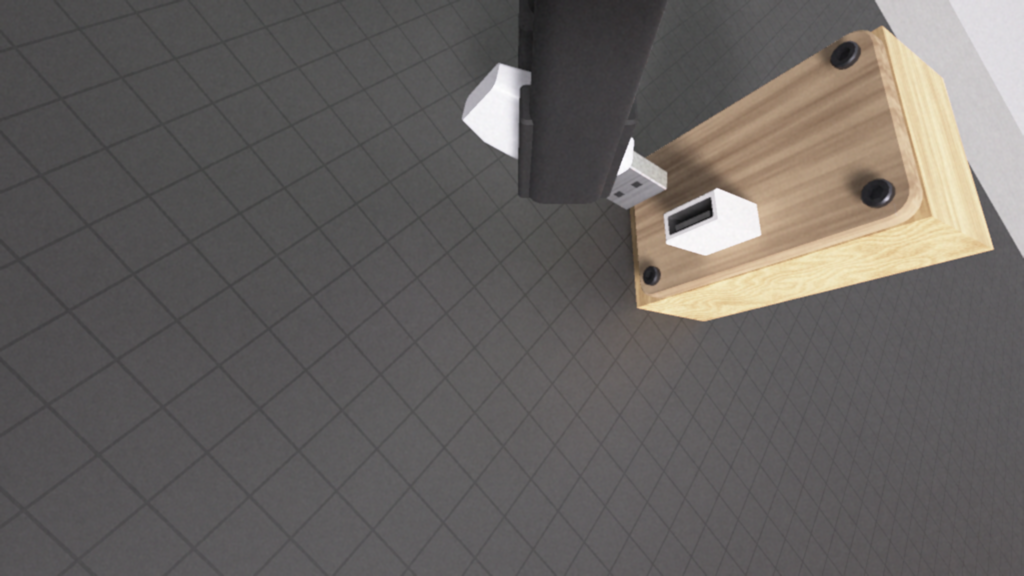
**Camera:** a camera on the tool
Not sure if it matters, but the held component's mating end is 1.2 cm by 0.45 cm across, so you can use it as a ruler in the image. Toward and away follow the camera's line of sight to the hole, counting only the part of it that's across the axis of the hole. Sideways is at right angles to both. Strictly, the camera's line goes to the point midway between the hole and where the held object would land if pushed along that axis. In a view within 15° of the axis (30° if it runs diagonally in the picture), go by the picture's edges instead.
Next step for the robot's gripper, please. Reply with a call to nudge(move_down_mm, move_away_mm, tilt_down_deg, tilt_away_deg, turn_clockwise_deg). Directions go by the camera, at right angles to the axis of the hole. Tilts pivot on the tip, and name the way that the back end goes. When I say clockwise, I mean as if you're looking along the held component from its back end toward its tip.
nudge(2.0, -4.4, 9, -6, 0)

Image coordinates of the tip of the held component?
x=646, y=191

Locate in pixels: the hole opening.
x=689, y=216

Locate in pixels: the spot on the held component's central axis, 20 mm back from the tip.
x=578, y=151

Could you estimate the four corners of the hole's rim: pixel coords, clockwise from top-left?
x=667, y=216, x=711, y=196, x=713, y=216, x=669, y=235

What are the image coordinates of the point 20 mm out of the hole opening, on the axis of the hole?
x=625, y=194

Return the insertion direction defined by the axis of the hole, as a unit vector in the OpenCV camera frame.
[0.84, 0.16, 0.51]

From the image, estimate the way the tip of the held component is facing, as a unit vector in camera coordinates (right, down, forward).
[0.82, 0.34, 0.46]

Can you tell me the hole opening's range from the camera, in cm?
12.9 cm

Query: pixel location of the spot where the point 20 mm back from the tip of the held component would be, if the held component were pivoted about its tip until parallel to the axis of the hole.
x=577, y=166

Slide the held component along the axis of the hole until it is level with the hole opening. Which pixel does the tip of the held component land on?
x=679, y=203

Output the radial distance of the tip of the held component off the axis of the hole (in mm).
5
